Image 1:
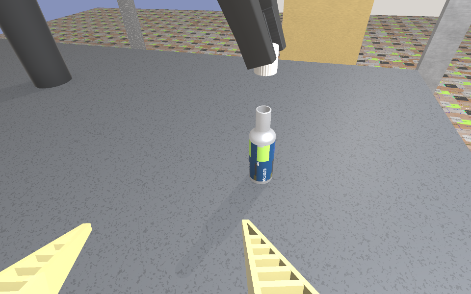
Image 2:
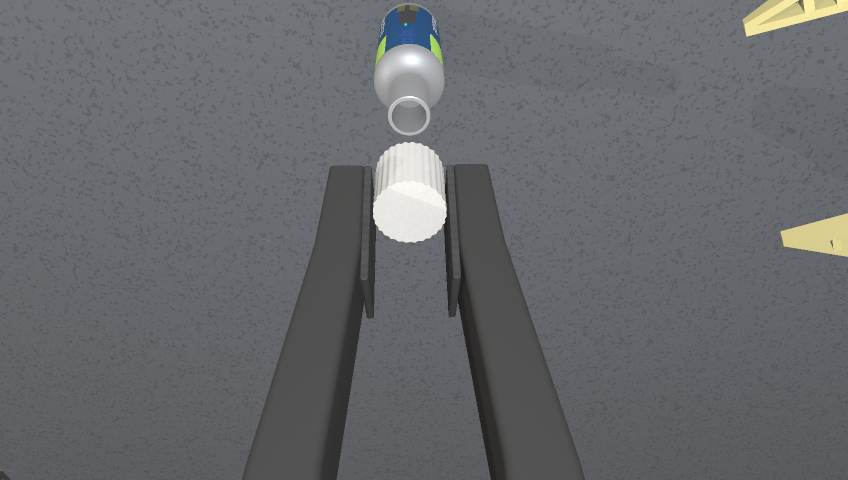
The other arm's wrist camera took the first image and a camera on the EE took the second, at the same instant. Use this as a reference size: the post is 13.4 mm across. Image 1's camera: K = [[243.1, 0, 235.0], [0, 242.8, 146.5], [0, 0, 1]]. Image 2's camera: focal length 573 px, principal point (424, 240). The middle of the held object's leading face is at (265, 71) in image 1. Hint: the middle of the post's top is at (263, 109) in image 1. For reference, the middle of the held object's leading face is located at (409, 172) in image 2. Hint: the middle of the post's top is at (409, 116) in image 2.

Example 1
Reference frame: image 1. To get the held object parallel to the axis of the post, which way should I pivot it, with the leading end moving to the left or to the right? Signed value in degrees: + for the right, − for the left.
0.0
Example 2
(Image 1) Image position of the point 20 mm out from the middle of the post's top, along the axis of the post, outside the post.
(264, 87)
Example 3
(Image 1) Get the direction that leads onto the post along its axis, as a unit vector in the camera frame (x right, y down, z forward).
[0.03, 0.77, 0.64]
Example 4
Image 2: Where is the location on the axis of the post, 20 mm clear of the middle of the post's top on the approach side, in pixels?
(409, 147)
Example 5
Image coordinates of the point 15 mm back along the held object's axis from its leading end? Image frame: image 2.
(409, 203)
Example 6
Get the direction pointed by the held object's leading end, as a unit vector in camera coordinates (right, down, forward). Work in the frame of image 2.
[-0.02, -0.61, 0.80]
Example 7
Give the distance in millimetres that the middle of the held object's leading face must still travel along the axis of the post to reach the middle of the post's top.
34 mm
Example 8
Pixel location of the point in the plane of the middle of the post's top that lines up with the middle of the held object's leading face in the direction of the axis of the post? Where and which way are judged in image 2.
(409, 116)
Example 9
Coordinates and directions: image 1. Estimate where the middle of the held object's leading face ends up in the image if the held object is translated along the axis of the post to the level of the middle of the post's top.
(263, 109)
